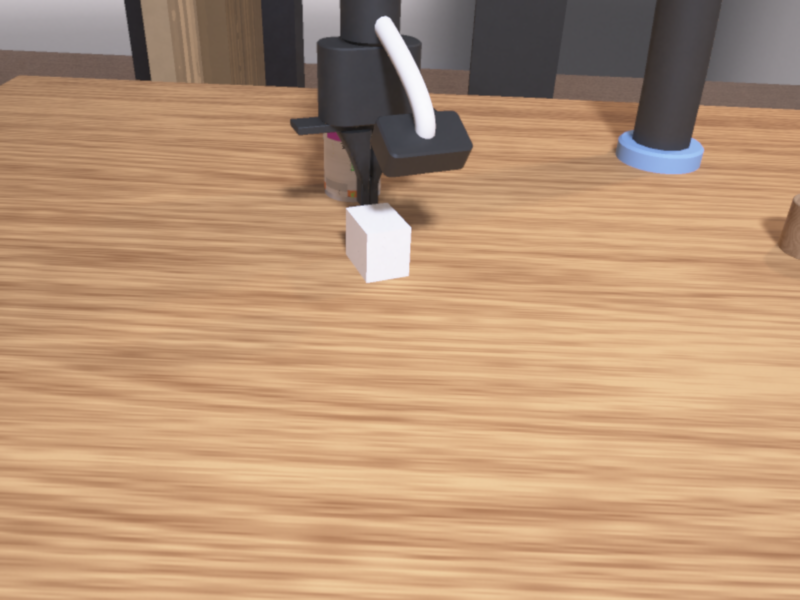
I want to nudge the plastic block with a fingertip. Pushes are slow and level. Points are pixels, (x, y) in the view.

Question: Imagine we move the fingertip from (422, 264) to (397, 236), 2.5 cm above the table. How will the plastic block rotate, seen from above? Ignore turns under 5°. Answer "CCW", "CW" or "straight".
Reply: CCW
